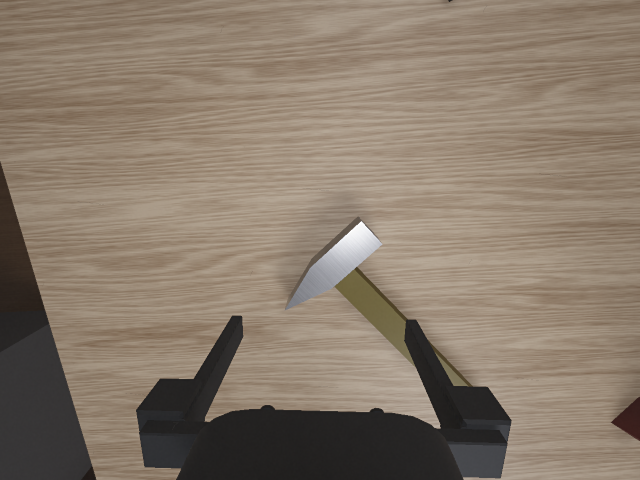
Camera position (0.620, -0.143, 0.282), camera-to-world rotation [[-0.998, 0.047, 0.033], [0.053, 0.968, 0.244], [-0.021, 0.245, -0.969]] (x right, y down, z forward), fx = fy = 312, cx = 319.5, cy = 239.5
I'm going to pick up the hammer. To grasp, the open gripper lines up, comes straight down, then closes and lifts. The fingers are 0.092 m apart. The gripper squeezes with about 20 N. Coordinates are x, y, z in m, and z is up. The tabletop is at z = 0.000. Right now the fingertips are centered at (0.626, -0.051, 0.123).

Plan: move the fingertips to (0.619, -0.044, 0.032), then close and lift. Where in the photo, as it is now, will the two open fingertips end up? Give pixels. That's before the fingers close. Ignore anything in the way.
(279, 279) and (387, 281)

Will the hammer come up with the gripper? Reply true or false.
false
